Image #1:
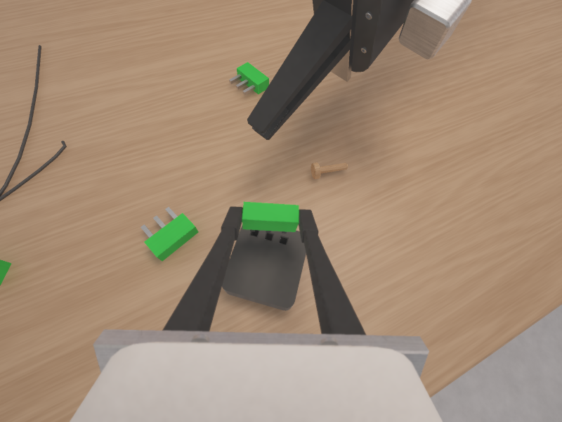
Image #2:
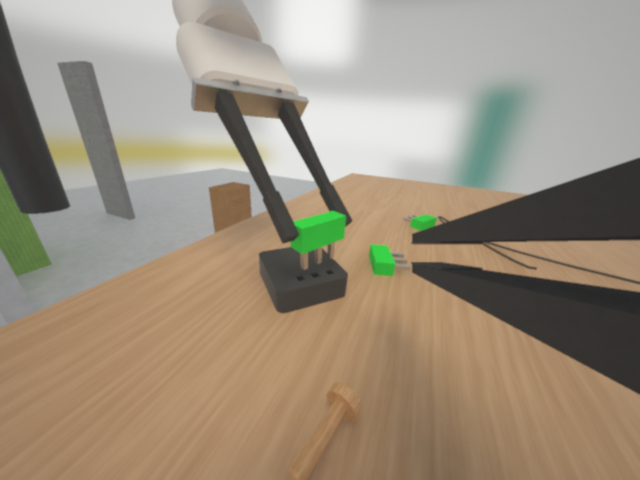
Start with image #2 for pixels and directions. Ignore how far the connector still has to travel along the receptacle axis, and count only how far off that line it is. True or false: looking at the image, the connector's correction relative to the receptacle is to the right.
False

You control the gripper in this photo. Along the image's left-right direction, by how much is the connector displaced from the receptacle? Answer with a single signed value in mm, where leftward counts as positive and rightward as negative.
-1.2 mm

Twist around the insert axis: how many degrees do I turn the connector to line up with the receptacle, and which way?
14°, clockwise

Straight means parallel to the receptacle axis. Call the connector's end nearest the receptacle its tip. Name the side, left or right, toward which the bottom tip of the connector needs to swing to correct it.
left

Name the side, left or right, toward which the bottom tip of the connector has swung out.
right

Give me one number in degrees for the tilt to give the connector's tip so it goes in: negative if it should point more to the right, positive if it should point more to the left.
+2°
